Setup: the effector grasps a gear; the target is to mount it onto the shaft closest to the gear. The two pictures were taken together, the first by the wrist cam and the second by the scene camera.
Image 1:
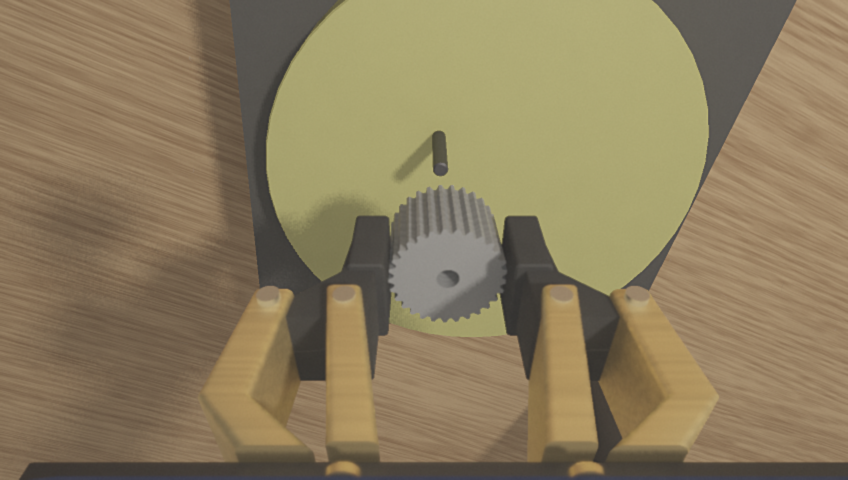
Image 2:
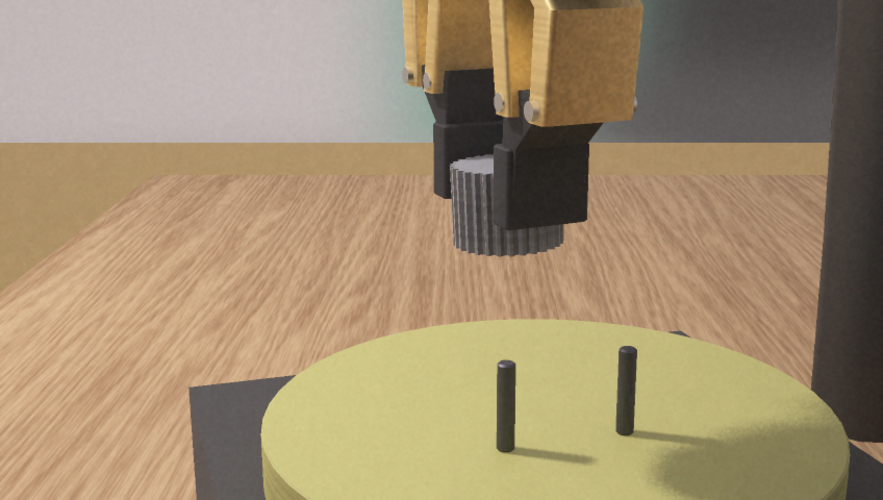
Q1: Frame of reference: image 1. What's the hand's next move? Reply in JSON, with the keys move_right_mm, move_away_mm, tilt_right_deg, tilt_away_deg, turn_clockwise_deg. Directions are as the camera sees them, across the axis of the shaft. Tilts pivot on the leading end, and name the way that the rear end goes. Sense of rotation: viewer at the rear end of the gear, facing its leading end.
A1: {"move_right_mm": 0.2, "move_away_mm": -0.1, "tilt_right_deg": -2, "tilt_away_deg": 2, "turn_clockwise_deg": 0}

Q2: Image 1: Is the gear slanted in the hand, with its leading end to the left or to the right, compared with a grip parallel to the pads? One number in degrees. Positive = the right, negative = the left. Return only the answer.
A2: -1
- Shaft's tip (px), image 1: (440, 170)
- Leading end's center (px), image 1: (443, 230)
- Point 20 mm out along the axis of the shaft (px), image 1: (442, 203)
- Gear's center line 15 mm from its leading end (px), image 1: (446, 263)
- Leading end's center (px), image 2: (508, 242)
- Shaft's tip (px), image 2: (506, 362)
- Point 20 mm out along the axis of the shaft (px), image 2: (507, 292)
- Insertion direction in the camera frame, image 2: [0.01, 0.96, 0.27]
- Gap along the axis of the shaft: 34 mm
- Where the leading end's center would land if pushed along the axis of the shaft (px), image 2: (507, 362)
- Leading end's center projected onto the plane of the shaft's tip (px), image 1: (440, 170)
